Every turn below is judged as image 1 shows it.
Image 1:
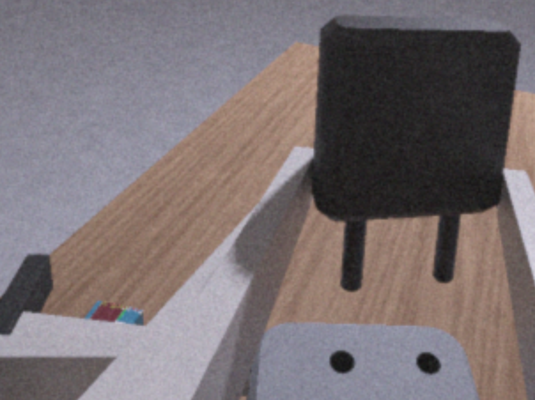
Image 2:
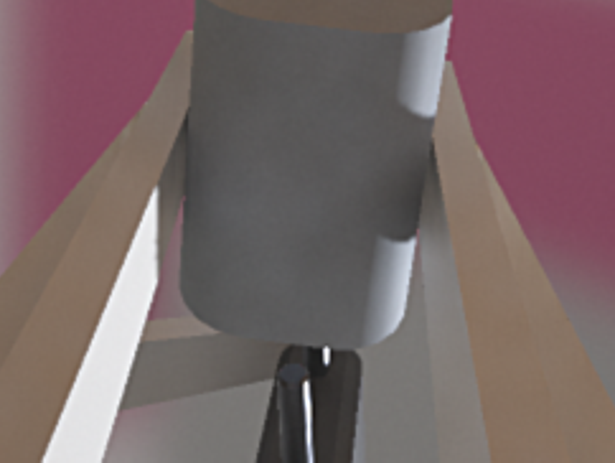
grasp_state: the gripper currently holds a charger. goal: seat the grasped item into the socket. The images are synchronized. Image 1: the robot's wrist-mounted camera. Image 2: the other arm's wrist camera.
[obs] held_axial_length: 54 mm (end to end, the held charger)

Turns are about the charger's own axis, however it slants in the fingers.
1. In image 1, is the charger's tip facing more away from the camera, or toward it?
Away

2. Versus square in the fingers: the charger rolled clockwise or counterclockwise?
Counterclockwise
